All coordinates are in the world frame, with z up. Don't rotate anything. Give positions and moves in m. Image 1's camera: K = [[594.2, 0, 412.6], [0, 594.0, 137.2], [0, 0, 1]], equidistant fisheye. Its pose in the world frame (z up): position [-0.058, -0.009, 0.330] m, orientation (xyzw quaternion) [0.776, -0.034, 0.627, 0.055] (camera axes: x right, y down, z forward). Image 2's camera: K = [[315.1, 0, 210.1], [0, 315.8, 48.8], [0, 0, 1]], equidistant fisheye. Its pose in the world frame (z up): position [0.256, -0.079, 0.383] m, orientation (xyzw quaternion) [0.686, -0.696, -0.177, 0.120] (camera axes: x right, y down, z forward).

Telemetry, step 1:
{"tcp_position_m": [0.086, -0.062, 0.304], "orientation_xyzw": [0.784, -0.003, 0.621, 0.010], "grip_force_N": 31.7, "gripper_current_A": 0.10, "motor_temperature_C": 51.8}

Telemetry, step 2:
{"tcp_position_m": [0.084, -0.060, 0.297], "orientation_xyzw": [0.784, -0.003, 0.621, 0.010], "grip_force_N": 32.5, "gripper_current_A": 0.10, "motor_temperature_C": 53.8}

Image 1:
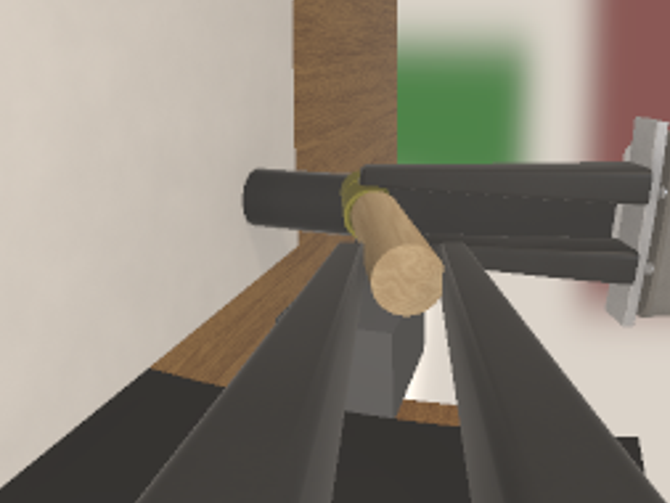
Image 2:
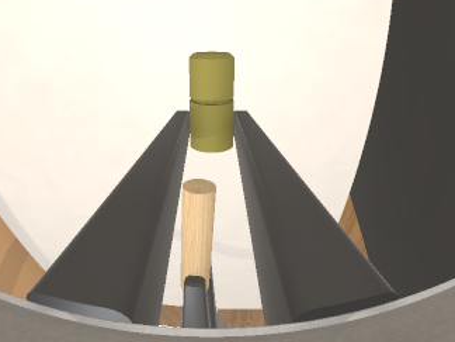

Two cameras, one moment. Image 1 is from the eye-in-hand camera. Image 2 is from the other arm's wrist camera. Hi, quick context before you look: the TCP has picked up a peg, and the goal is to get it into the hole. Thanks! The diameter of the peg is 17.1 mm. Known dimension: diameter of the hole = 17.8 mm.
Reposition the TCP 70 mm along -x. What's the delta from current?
[-0.070, 0.000, 0.000]
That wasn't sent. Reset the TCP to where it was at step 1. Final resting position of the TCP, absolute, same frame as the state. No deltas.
[0.086, -0.062, 0.304]
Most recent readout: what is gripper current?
0.10 A
